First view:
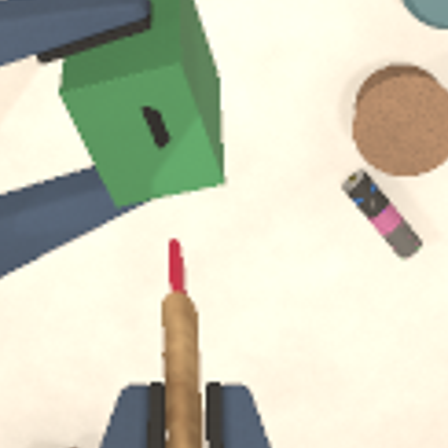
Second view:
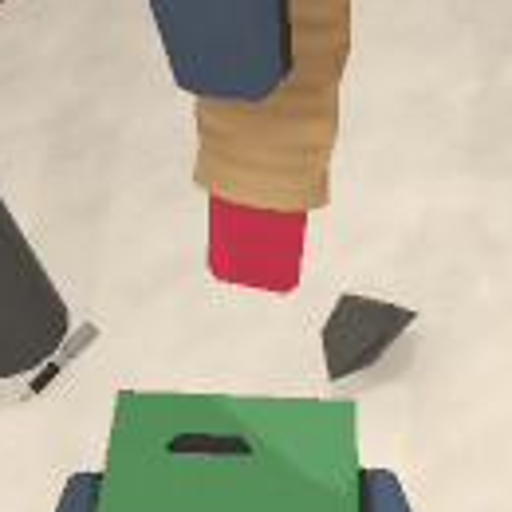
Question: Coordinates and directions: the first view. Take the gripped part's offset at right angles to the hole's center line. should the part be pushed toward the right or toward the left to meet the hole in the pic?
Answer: toward the left
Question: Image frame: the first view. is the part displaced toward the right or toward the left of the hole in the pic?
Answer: toward the right
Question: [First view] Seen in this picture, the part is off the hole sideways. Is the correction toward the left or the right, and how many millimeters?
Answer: Toward the left, 3.3 mm
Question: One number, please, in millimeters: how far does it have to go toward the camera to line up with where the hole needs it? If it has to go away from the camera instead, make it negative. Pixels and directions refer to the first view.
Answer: +4.2 mm
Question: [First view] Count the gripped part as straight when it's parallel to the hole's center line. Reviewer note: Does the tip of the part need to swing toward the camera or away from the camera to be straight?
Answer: The tip needs to swing 3° away from the camera.
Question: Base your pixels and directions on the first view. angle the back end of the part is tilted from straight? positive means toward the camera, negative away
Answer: -3°
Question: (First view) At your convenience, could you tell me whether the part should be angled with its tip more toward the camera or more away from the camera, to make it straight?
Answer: Away
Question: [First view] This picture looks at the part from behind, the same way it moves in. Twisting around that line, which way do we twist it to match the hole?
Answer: Counterclockwise.
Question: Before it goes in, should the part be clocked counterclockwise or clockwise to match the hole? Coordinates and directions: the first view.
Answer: counterclockwise
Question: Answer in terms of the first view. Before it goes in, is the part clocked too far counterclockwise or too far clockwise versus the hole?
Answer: clockwise
